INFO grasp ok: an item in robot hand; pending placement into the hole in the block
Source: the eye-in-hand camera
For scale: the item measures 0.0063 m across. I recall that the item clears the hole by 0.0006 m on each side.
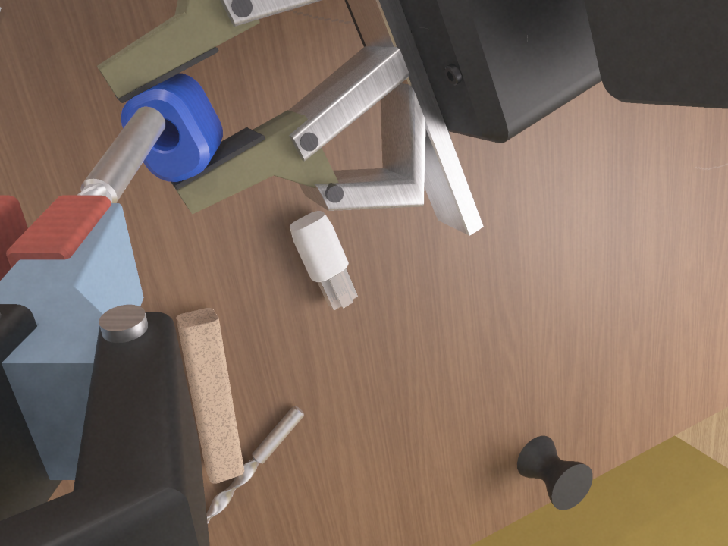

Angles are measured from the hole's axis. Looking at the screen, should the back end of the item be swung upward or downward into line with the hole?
upward
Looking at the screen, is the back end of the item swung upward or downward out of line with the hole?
downward
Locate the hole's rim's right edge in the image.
(178, 135)
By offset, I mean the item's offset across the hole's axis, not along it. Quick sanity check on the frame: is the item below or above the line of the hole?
Above
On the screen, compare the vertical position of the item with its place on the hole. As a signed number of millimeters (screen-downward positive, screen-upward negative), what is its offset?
-5.3 mm
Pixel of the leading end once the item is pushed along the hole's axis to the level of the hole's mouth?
(158, 111)
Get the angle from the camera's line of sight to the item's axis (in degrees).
36.4°
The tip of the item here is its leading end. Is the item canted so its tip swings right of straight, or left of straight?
Right
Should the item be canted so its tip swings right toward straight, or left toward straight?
Left
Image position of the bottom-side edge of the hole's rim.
(164, 151)
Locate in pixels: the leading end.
(151, 119)
